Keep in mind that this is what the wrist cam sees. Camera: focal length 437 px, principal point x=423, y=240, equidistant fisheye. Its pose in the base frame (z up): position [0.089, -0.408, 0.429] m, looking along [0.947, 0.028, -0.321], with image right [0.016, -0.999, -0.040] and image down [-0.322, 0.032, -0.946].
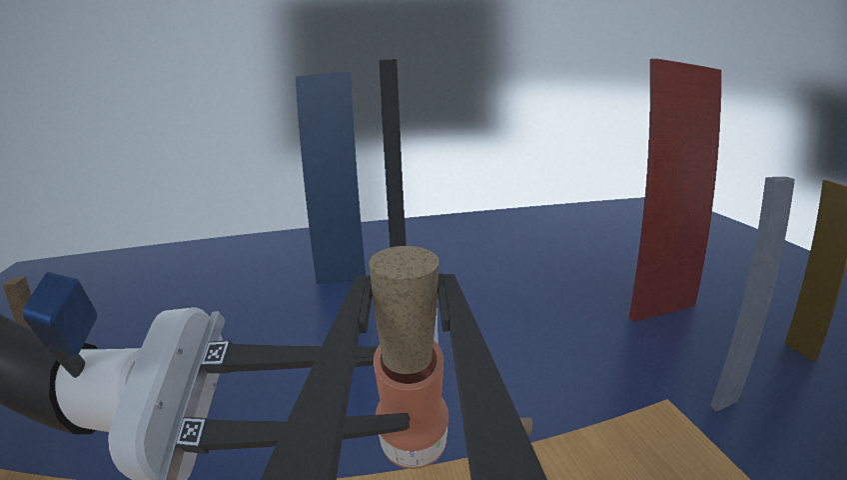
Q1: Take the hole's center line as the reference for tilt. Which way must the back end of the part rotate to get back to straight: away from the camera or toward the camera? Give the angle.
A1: Toward the camera, 17°
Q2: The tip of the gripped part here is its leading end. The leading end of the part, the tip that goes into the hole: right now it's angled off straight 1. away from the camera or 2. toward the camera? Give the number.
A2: 2
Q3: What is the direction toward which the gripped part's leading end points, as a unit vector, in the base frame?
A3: [0.11, 0.04, -0.99]
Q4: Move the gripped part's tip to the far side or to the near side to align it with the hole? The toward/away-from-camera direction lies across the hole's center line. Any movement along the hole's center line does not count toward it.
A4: Far side
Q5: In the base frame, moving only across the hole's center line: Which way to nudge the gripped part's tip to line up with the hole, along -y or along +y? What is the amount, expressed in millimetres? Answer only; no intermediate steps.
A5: 0.3 mm -y
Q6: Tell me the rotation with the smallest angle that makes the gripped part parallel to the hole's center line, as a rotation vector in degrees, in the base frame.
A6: [0, -17, -1]
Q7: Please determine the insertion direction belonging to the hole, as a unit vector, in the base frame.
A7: [0.39, 0.04, -0.92]
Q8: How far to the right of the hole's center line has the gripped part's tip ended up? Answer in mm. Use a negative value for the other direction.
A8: -0.5
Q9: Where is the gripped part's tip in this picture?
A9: x=407, y=357
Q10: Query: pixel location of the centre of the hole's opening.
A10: x=408, y=359
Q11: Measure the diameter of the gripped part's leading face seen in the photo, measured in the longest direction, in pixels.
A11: 49
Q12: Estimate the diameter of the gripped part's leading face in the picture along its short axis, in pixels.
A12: 31
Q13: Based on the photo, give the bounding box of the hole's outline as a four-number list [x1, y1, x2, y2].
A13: [380, 336, 436, 383]
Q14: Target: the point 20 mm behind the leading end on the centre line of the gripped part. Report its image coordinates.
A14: x=405, y=317
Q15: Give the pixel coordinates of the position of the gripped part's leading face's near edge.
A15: x=408, y=373
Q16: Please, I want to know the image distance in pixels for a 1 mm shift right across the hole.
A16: 2.4
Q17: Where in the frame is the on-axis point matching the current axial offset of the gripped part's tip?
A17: x=408, y=350
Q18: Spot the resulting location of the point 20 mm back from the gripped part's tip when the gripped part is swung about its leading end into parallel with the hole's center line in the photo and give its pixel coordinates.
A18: x=405, y=327
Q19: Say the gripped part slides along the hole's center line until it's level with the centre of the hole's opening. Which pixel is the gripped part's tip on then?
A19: x=407, y=366
